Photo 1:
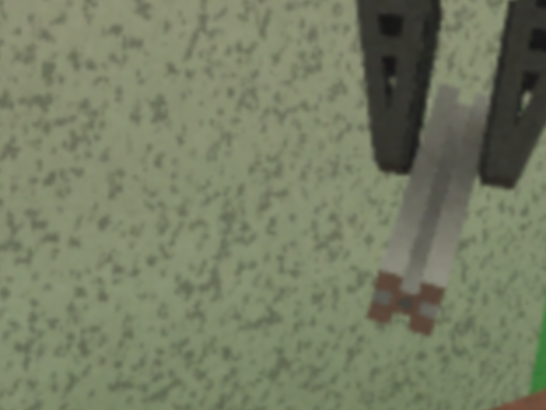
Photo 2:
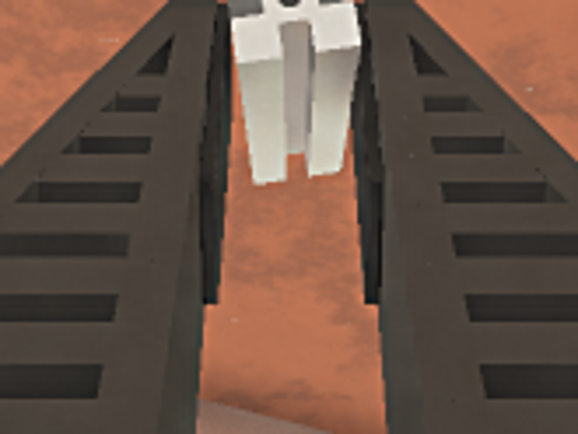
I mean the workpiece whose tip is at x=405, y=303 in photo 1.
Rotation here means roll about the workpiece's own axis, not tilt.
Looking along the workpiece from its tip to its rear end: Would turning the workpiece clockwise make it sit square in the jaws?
no
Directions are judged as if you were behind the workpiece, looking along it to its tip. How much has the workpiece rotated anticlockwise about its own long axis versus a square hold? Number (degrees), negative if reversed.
+9
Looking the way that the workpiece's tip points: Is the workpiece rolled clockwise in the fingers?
no
